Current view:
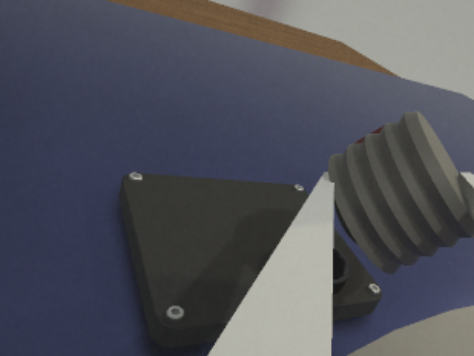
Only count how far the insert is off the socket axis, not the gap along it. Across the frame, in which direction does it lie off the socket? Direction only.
right
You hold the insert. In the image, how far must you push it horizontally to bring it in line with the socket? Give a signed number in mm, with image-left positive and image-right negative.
+4.7 mm
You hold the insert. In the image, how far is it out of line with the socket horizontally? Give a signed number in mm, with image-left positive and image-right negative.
-4.7 mm
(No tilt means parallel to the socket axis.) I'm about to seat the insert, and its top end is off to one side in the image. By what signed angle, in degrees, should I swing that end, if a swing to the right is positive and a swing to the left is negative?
-33°
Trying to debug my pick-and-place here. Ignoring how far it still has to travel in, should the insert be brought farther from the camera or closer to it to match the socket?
Farther
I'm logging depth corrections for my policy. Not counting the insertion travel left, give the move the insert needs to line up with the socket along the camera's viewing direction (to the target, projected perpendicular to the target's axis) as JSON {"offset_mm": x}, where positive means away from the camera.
{"offset_mm": 7.4}
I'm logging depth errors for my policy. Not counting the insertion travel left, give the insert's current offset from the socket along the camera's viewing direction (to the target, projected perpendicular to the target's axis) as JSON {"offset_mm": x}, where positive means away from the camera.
{"offset_mm": -7.4}
